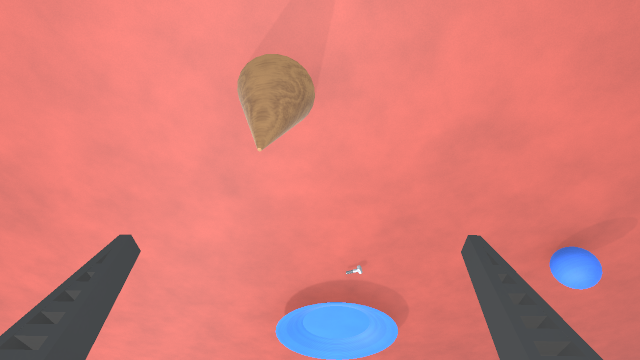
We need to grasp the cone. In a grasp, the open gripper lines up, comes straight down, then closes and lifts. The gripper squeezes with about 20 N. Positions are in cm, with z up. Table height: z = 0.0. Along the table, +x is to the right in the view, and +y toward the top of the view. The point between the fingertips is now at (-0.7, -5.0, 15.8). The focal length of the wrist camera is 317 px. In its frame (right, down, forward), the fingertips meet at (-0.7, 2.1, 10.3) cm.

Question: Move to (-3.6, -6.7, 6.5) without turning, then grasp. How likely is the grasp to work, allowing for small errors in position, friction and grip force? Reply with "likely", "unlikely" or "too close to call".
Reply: likely

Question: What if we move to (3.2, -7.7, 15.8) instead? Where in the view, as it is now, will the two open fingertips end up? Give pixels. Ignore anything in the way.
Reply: (262, 289) and (548, 290)

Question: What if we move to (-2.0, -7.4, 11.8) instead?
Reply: (166, 209) and (392, 208)

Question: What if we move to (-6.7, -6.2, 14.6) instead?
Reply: (6, 236) and (284, 236)

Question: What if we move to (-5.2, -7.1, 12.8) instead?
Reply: (85, 218) and (324, 218)
